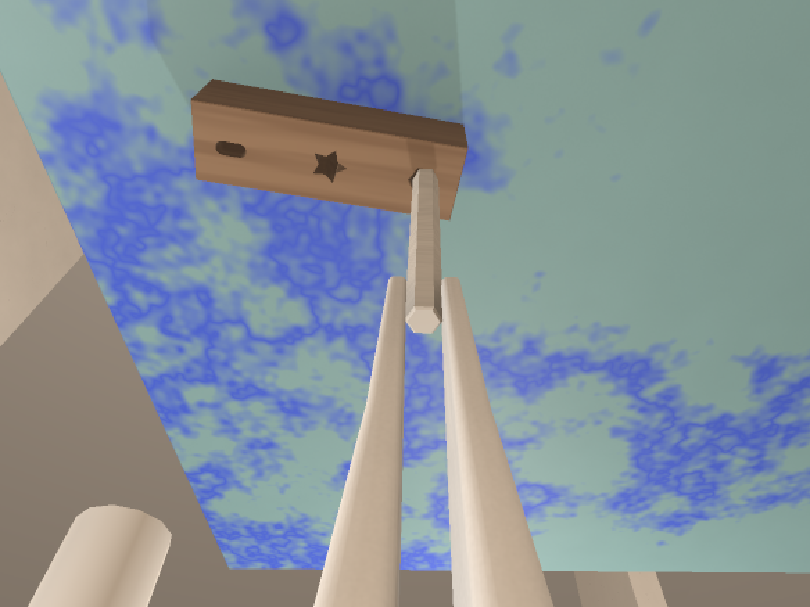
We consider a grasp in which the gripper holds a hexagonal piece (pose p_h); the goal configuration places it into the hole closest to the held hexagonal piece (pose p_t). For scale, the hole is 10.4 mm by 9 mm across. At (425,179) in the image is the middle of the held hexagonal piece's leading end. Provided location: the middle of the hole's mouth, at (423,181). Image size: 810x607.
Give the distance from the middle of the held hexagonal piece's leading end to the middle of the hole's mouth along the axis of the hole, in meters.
0.001 m

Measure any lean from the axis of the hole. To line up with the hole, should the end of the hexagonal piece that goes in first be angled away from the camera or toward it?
toward

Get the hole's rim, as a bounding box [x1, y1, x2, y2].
[409, 169, 437, 194]

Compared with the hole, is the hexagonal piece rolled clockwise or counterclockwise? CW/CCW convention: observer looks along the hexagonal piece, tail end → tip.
Counterclockwise

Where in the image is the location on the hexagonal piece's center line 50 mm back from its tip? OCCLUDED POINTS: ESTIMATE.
(424,252)

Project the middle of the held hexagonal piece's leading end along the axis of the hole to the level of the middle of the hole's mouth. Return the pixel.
(425,177)

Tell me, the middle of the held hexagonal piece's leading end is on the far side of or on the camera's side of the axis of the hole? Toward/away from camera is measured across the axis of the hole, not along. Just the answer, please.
Camera's side

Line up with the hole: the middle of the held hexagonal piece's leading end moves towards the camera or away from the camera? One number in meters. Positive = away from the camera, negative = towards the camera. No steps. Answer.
0.002

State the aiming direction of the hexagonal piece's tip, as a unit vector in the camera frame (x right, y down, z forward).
[0.04, -0.58, 0.81]

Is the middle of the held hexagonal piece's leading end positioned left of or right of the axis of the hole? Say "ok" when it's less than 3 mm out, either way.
ok

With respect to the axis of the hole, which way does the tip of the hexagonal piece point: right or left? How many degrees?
Right, 1.0°
